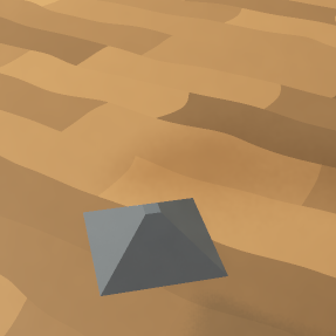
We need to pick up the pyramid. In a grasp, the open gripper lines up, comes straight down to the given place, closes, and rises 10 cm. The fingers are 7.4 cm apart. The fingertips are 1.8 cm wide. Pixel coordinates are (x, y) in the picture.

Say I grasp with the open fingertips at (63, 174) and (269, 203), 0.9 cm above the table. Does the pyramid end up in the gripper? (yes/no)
no
